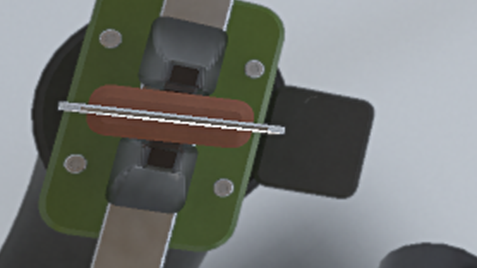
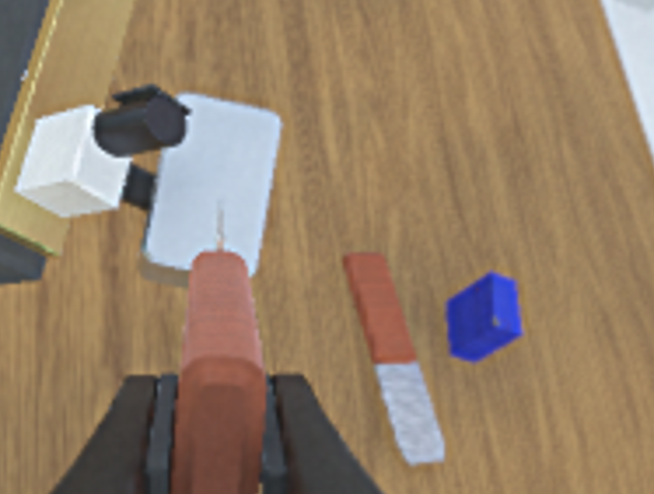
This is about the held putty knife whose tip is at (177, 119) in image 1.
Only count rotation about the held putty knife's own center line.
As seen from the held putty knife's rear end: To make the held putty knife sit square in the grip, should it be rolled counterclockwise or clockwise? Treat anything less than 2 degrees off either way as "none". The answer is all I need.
counterclockwise
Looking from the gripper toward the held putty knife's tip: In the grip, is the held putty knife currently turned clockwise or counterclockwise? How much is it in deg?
4.7 degrees clockwise
